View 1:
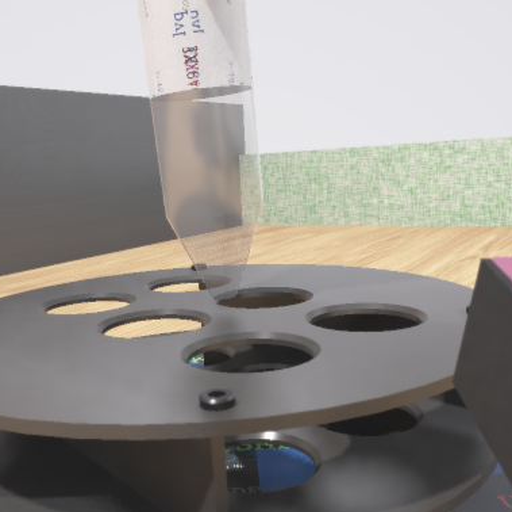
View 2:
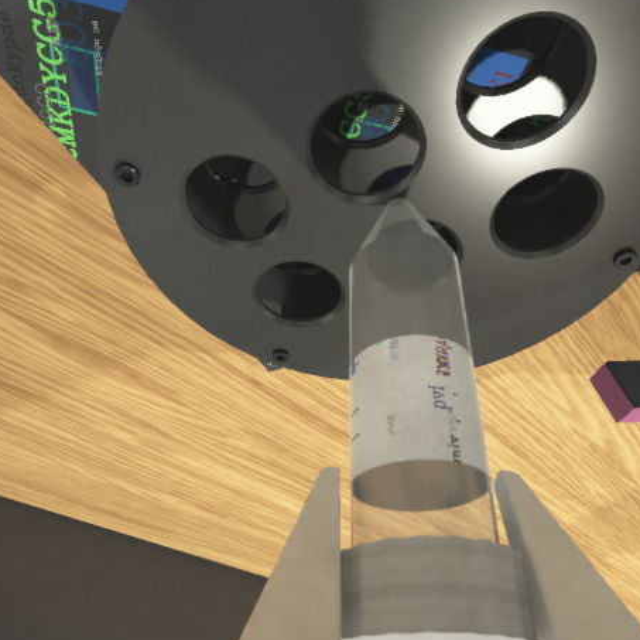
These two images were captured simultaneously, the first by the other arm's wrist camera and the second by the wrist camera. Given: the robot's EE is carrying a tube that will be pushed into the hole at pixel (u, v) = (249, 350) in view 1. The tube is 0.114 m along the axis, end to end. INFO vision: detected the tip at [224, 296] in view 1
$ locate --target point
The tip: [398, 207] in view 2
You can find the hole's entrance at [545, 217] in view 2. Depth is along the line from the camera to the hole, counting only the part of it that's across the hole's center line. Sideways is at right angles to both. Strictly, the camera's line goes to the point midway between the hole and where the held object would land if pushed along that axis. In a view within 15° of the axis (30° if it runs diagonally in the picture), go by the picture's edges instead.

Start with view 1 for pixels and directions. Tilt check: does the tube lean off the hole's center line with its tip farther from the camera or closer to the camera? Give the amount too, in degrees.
0.6° farther
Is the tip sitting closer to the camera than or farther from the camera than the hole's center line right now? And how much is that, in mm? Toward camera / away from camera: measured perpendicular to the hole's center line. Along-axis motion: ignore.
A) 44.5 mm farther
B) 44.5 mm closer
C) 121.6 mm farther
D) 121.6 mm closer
A
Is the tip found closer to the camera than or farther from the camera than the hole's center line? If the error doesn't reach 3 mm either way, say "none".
Farther
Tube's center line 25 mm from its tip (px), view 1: [214, 212]
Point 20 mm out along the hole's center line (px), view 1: [246, 264]
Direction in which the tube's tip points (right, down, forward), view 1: [0.11, 0.95, 0.30]
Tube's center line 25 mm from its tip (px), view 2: [403, 272]
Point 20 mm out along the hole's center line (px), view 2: [560, 263]
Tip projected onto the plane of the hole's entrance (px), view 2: [397, 200]
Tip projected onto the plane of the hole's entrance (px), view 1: [225, 308]
